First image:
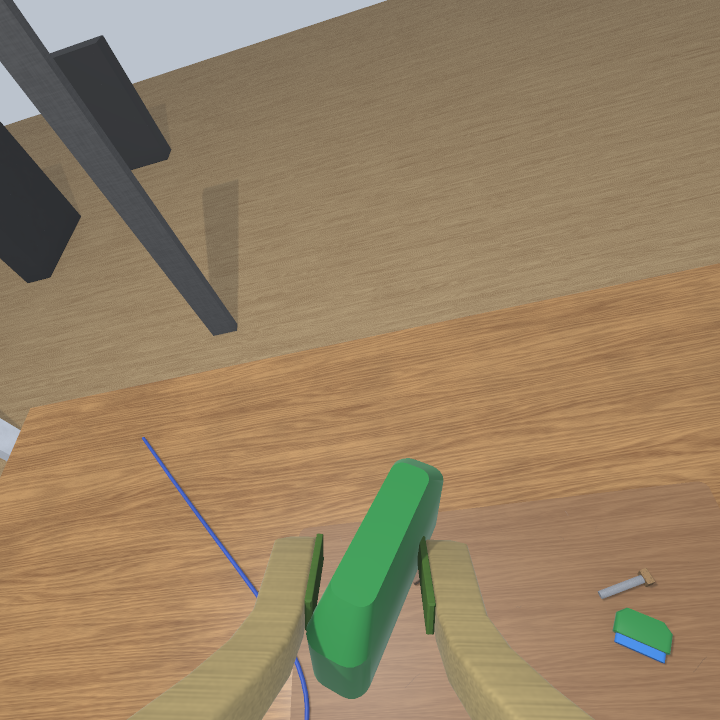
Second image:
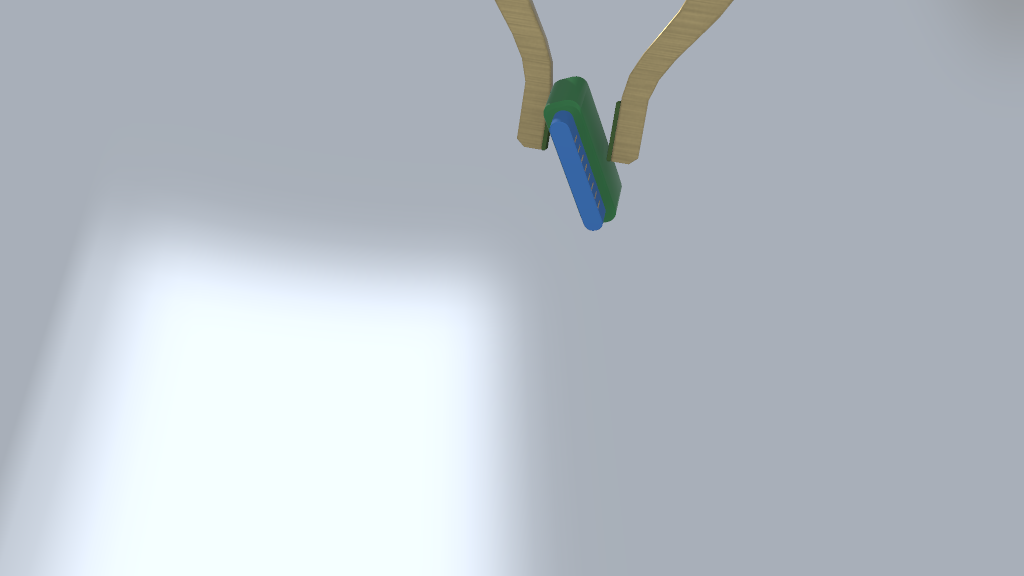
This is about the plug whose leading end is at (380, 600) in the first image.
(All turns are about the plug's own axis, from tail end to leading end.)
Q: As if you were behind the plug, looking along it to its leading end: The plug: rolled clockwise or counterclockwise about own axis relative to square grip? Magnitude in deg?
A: clockwise, 24°
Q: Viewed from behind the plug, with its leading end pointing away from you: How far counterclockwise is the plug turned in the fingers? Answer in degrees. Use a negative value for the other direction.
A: -24
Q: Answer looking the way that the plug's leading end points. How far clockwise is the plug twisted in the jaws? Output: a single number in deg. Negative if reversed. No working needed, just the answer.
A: 24
